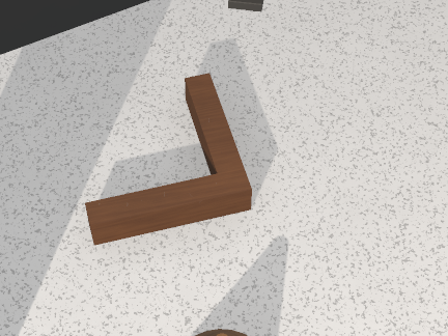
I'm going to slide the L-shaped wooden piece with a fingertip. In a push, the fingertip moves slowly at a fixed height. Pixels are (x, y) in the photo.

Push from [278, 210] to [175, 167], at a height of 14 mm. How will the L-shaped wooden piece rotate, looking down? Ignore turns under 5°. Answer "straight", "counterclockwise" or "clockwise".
straight

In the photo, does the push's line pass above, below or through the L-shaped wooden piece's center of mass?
Through it

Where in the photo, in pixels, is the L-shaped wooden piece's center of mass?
[189, 172]

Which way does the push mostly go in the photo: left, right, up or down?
left
